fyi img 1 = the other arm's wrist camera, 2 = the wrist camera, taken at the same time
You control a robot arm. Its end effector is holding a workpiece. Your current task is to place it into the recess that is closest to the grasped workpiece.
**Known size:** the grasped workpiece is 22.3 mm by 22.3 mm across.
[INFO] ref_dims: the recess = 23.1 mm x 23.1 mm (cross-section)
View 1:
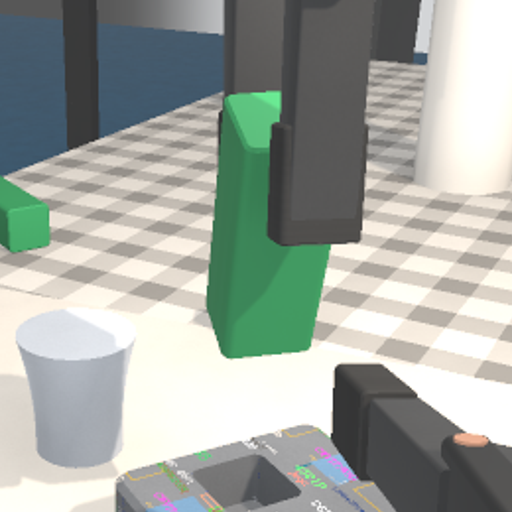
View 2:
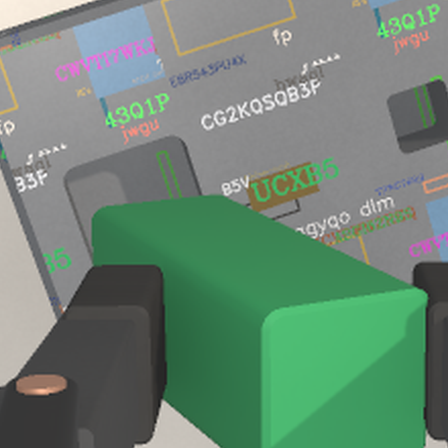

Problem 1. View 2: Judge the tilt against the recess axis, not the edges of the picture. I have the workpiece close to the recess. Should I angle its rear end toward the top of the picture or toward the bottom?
Top
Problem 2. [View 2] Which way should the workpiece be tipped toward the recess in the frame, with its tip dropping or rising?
dropping
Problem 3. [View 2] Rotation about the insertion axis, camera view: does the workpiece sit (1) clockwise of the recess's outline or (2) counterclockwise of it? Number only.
1
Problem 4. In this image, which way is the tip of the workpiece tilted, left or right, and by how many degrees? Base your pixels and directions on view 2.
Left, 17 degrees
